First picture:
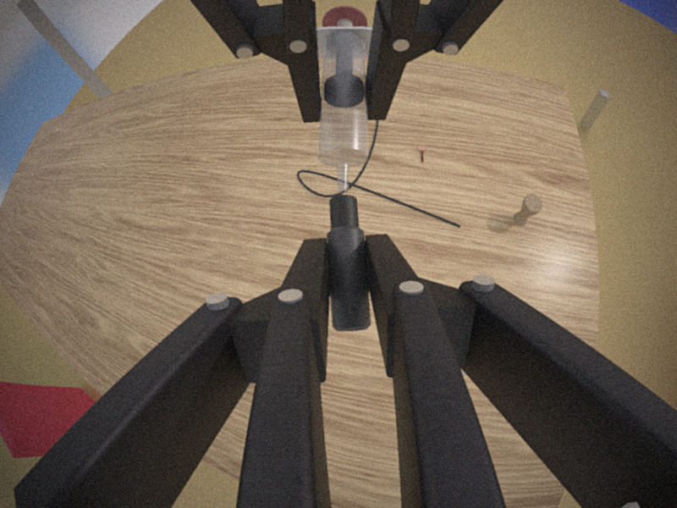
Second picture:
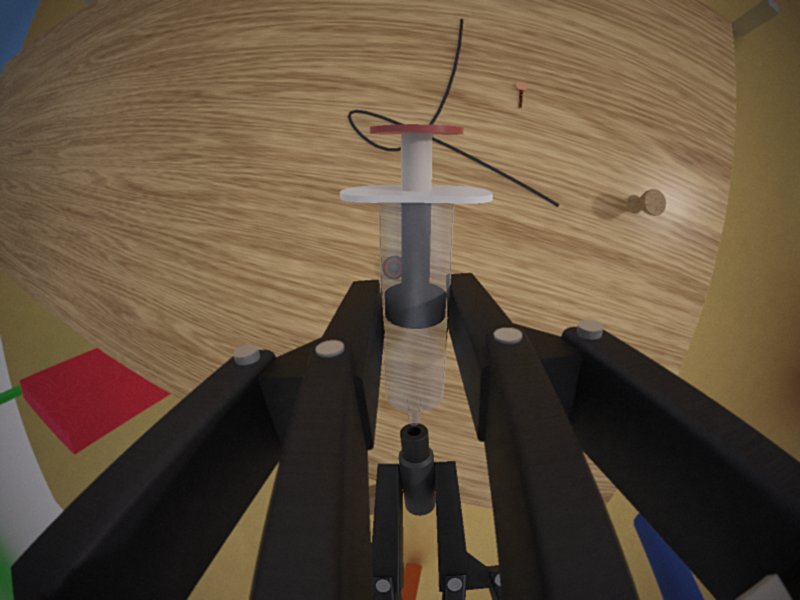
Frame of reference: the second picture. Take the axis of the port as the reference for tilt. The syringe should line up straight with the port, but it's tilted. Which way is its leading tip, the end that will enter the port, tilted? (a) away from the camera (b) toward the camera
a
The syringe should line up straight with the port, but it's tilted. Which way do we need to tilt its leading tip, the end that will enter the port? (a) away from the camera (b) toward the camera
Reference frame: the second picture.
b
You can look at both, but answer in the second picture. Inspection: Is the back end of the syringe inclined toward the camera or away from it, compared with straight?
The back end is inclined 4° toward the camera.
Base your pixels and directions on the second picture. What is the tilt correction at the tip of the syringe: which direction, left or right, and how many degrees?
Right, 4°
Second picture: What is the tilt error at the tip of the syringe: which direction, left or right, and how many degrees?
Left, 4°
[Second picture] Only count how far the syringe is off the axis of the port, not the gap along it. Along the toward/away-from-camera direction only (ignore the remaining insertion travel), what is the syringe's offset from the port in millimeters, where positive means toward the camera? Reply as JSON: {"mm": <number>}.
{"mm": -1}
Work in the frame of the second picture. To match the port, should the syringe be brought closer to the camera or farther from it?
Closer
